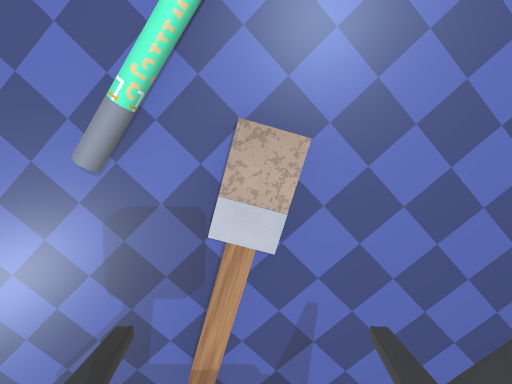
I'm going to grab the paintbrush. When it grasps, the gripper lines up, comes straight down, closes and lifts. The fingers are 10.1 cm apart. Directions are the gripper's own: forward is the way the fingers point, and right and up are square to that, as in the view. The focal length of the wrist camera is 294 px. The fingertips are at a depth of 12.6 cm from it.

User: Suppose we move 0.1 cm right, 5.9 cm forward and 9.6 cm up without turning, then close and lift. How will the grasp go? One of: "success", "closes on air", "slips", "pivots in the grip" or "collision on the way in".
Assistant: closes on air
